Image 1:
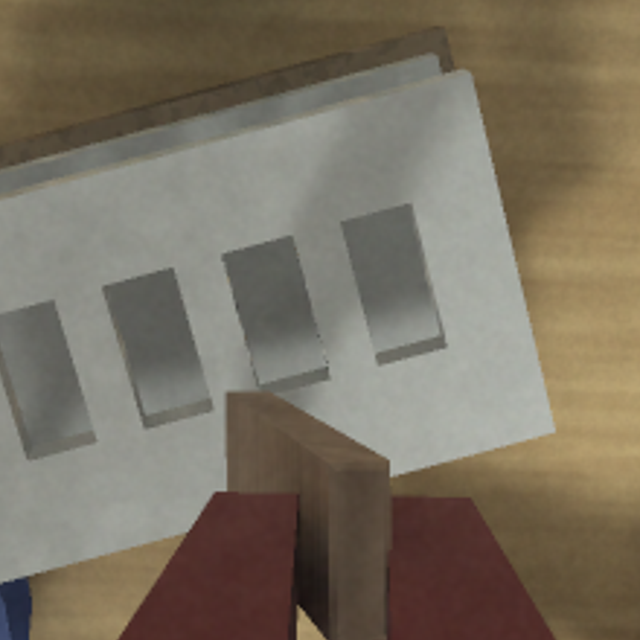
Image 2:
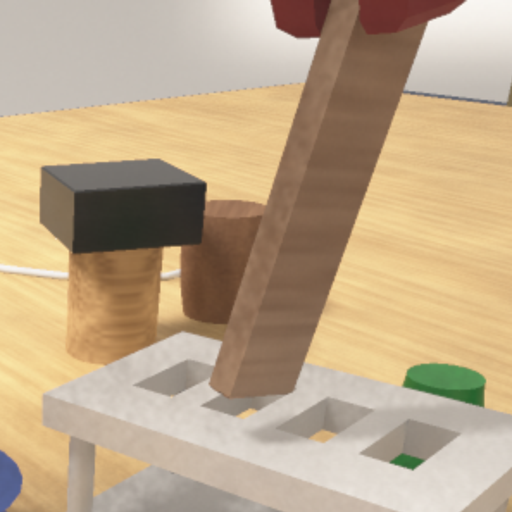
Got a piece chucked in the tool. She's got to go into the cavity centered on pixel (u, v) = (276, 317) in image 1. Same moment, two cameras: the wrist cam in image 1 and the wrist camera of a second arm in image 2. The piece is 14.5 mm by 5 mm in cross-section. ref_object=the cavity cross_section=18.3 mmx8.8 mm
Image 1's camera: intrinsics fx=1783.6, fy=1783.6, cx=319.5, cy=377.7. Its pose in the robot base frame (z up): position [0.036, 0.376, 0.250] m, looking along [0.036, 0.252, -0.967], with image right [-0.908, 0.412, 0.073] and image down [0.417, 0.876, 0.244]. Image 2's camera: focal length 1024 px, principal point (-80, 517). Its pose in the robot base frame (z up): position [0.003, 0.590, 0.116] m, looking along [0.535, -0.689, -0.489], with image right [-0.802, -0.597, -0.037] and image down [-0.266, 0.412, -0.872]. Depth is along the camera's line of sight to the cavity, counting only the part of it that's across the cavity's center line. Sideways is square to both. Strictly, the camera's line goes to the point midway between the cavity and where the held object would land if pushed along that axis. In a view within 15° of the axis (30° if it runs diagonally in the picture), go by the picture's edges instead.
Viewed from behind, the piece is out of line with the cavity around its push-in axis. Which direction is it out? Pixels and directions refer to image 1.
Clockwise

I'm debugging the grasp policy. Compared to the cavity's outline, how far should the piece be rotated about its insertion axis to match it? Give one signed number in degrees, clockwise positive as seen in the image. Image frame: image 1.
-15°

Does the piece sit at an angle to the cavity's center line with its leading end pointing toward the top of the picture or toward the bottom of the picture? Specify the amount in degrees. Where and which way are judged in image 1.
10° down

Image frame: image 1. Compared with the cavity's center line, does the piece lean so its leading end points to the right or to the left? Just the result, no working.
left

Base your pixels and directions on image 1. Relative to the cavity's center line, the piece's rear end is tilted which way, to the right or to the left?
right

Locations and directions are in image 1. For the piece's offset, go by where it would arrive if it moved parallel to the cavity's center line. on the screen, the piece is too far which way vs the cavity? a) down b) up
a
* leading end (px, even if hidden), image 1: (246, 452)
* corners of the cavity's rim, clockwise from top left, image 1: (220, 254), (292, 234), (331, 379), (261, 398)
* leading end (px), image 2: (250, 391)
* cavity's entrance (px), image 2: (325, 419)
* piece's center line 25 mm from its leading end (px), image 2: (301, 241)
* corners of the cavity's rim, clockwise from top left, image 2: (274, 428), (327, 396), (375, 409), (323, 443)
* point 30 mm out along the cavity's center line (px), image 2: (355, 243)
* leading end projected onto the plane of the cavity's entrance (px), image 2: (245, 430)
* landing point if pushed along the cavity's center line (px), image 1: (244, 435)

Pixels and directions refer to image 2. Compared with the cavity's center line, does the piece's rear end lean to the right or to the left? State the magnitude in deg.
11° right

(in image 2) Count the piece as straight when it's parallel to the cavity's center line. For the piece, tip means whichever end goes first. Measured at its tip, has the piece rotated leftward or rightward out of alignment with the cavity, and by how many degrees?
Leftward, 11°
